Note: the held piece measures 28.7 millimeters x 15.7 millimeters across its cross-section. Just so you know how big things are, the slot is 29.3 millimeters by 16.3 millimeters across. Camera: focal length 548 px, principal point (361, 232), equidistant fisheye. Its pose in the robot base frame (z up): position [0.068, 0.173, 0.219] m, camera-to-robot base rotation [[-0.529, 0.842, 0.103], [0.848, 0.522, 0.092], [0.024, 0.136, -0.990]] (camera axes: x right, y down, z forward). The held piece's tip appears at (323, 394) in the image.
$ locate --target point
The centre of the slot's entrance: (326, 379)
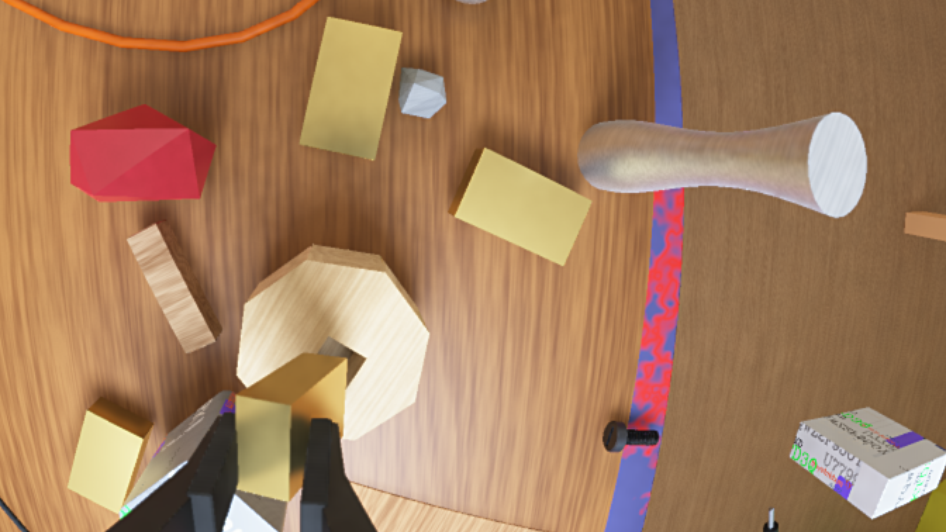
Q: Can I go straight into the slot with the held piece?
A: No. Tilt the held piece's rear end 17 degrees right and 4 degrees away from the camera, pivoting on its tip. Turn it 30 degrees clockwise, as seen from its rear end. Move the held piece 1 mm right and 1 mm towards the camera. Then push it straight in.
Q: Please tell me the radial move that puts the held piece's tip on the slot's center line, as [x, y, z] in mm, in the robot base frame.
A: [-1.2, 0.1, 0.0]
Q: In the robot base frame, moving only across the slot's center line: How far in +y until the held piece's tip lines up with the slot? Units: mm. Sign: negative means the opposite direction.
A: 0
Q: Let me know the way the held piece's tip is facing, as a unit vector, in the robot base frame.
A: [-0.06, 0.30, -0.95]
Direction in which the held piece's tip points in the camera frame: [0.26, -0.03, 0.96]
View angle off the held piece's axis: 27 degrees
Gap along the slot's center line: 11 mm
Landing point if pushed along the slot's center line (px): (325, 381)
